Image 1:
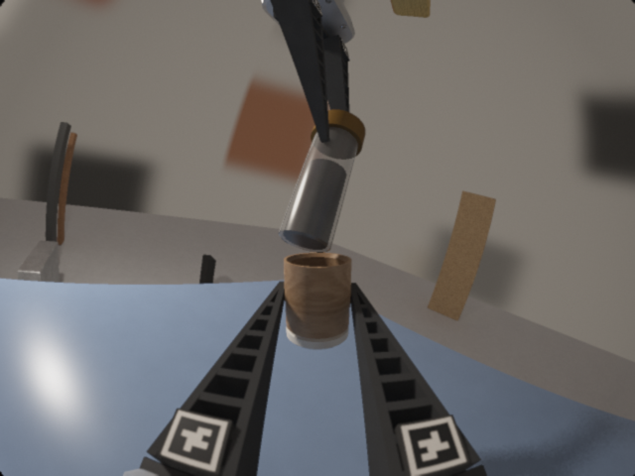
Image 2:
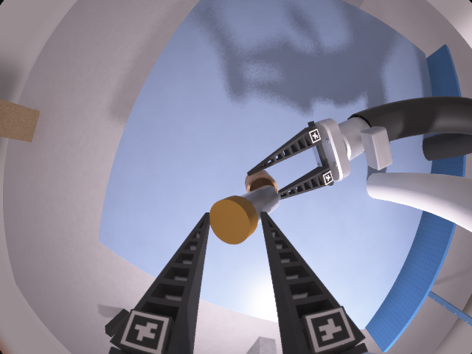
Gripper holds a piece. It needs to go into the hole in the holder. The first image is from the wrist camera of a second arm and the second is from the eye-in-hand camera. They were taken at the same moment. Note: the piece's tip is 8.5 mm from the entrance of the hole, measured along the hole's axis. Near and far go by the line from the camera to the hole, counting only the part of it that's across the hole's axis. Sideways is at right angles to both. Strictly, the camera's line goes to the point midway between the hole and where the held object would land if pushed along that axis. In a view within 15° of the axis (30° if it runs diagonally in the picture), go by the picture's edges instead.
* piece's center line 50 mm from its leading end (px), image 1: (328, 165)

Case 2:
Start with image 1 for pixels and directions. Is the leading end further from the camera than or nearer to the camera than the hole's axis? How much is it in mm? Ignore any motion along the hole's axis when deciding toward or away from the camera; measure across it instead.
nearer, 2.7 mm

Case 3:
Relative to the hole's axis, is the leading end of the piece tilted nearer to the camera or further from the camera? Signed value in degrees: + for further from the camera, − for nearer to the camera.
-26
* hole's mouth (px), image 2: (262, 190)
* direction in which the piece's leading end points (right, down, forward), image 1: [-0.27, 0.91, -0.31]
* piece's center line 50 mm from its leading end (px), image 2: (248, 210)
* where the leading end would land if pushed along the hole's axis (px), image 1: (304, 260)
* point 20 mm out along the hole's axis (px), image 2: (265, 196)
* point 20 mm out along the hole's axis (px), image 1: (317, 220)

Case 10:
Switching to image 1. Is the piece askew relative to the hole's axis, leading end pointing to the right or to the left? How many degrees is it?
left, 16 deg

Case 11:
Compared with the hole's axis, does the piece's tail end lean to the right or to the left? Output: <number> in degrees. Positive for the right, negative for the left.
16
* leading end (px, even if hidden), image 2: (268, 197)
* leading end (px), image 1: (303, 243)
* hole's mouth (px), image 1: (317, 258)
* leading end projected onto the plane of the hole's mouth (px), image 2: (267, 195)
